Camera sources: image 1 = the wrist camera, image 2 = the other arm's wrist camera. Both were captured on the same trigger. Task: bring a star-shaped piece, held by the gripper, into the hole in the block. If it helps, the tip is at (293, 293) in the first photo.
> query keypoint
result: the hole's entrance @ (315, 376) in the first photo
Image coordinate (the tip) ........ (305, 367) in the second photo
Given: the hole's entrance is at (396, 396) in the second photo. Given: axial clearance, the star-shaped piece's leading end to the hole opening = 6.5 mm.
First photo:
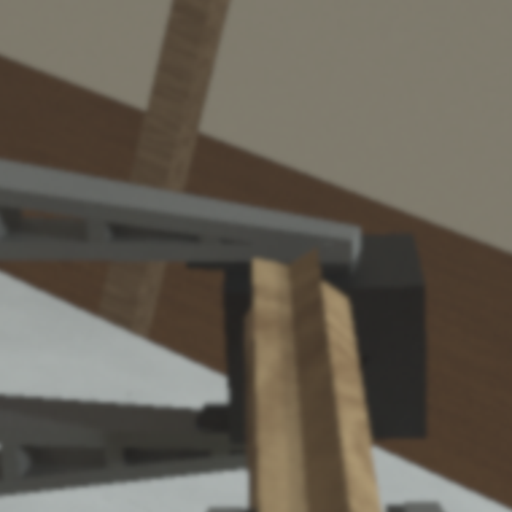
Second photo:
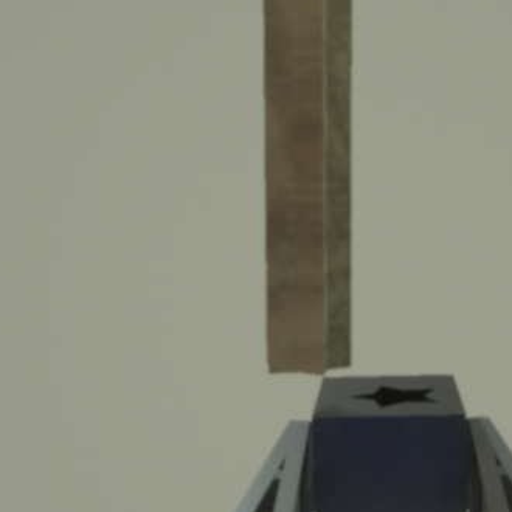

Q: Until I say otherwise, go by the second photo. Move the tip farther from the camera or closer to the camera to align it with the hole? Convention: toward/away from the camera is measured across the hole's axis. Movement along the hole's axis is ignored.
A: Farther
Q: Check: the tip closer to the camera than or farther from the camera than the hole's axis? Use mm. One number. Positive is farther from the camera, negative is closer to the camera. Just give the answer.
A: -2.5
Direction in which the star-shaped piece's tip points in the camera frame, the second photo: [0.00, 0.99, 0.13]
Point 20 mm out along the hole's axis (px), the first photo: (318, 426)
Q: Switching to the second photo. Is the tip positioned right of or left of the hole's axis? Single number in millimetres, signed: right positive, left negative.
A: -17.3
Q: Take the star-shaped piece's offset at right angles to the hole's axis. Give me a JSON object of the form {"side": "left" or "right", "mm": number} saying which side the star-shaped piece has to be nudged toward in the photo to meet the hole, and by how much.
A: {"side": "right", "mm": 17.3}
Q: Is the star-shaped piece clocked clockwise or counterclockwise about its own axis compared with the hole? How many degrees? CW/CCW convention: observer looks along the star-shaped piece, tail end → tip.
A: 27° clockwise
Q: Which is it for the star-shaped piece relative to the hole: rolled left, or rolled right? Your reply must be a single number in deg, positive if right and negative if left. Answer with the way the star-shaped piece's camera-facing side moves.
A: -27
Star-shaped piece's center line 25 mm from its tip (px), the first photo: (298, 356)
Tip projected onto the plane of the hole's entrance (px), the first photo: (292, 279)
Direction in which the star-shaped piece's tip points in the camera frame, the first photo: [-0.02, -0.38, 0.92]
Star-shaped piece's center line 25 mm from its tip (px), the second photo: (304, 234)
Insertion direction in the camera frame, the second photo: [0.02, 0.99, 0.15]
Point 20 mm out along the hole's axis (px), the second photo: (394, 292)
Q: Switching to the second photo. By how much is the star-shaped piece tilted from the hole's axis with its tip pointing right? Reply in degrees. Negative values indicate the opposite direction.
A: -2
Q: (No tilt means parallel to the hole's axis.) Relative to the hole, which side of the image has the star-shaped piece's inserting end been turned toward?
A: Left
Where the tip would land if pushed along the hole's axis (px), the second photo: (306, 401)
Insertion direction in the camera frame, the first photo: [0.00, -0.36, 0.93]
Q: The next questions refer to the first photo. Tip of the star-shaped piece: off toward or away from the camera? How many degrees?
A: Toward, 2°
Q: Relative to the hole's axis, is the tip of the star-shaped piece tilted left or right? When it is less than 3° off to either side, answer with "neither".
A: neither
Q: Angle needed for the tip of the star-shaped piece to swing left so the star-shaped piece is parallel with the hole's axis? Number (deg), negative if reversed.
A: -1
